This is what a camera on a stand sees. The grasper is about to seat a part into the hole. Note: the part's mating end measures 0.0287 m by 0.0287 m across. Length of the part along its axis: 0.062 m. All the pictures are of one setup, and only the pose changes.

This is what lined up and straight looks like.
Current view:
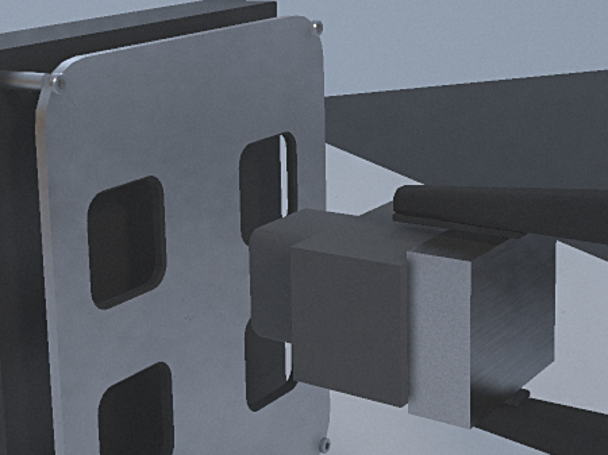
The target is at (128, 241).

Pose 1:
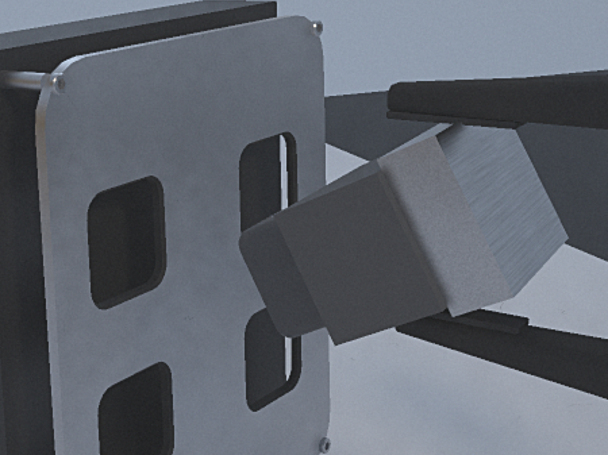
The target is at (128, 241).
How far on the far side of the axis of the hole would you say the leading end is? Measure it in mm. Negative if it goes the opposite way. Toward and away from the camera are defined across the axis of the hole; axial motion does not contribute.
-3.4

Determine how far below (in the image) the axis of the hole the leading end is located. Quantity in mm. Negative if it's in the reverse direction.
0.8
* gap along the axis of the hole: 53.4 mm

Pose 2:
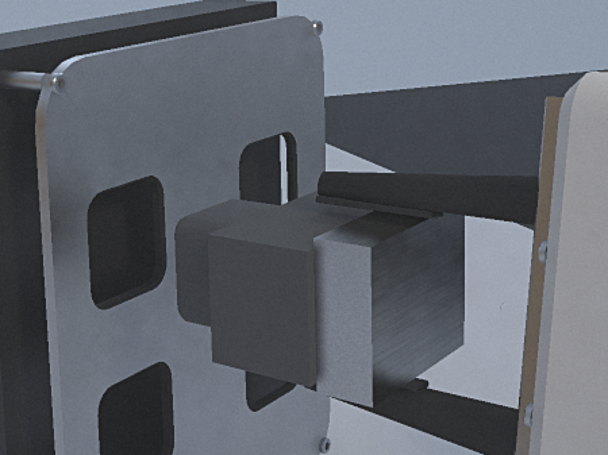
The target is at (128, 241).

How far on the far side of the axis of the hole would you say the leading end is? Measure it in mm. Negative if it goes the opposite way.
-1.7

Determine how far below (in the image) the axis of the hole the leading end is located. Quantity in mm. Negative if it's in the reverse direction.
0.5
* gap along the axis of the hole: 28.8 mm

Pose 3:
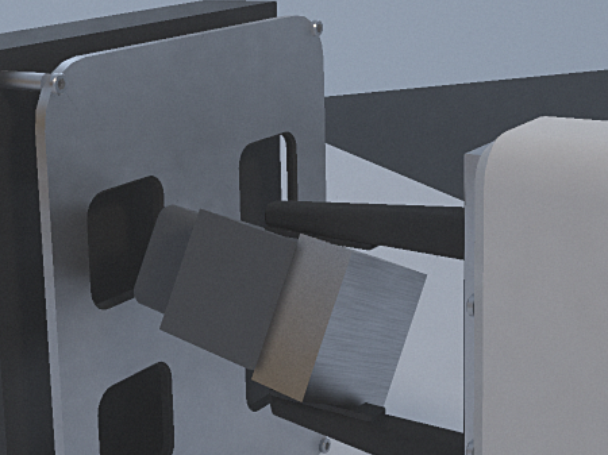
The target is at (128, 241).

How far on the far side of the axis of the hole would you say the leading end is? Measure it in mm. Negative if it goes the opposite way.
4.2

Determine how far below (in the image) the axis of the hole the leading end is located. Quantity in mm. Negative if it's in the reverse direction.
2.0
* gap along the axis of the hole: 13.4 mm

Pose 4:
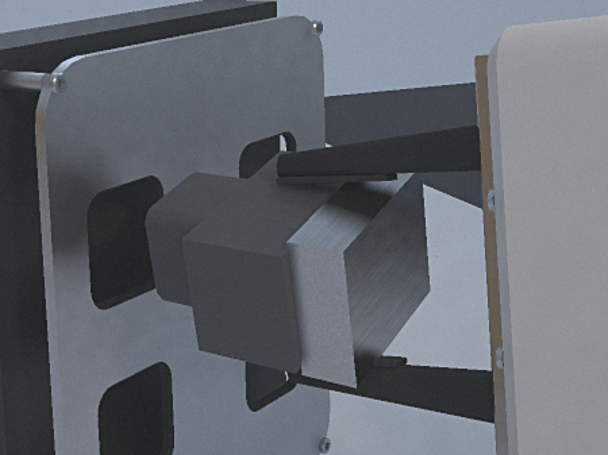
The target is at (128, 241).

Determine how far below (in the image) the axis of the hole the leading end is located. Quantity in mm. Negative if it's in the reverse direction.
-4.4
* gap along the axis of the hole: 17.1 mm

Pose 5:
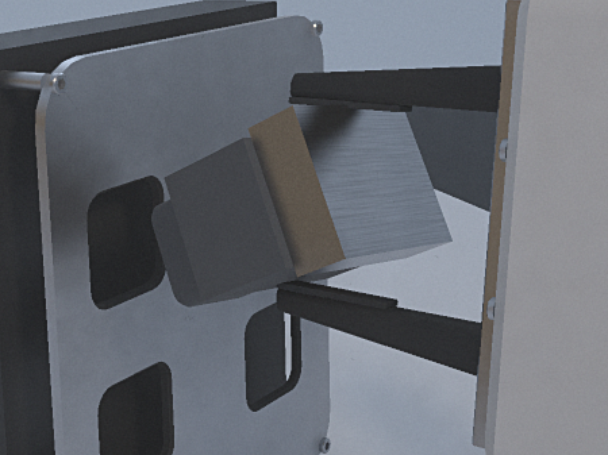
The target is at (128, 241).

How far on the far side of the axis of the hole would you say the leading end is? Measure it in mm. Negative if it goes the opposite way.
2.4
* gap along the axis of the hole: 22.1 mm

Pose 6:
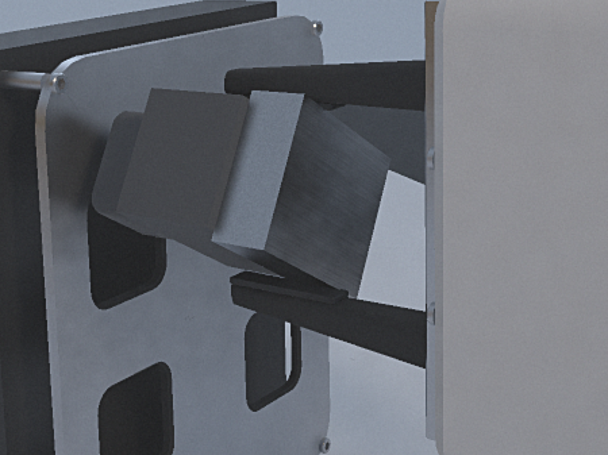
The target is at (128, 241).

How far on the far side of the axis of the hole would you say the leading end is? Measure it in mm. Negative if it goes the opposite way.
-14.4

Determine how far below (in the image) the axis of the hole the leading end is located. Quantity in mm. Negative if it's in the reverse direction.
-19.0
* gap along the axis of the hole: 8.9 mm

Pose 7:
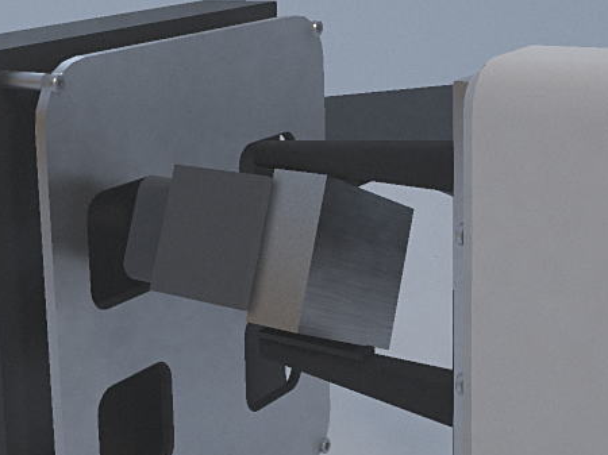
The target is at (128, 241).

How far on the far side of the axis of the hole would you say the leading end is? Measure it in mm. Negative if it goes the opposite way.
-1.1

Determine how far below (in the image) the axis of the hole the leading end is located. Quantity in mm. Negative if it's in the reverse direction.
-4.4
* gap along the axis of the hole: 11.5 mm
